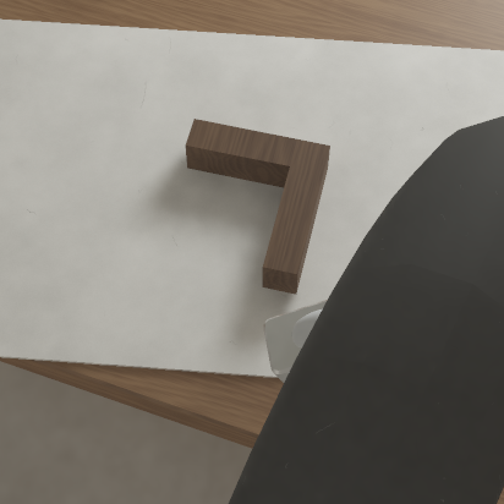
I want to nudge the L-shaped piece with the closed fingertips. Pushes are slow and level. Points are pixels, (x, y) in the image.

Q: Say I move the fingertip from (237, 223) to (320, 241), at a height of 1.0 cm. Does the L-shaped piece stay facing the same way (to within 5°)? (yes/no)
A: no
